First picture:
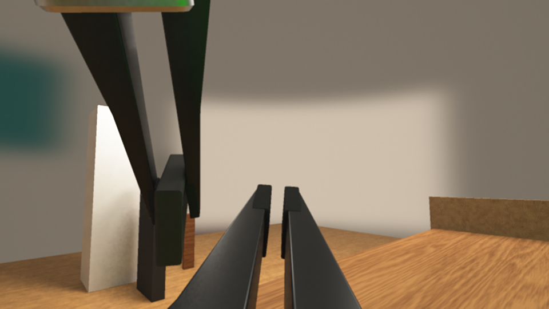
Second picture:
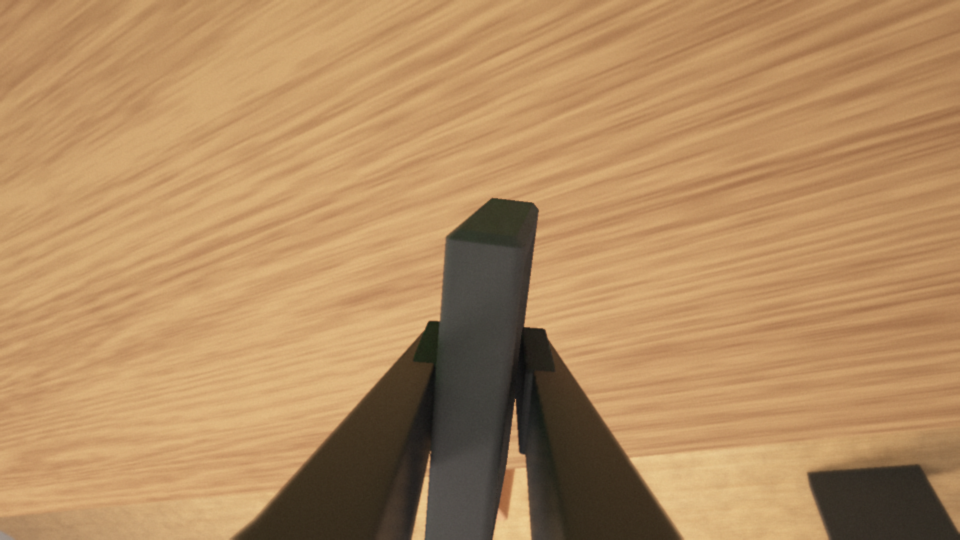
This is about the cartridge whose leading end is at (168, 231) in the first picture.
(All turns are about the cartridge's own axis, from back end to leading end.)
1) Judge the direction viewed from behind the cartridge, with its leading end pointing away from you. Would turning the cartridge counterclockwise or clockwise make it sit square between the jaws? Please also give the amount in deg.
8 deg clockwise
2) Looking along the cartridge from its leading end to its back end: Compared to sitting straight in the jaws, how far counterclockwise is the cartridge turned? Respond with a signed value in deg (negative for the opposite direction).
-8
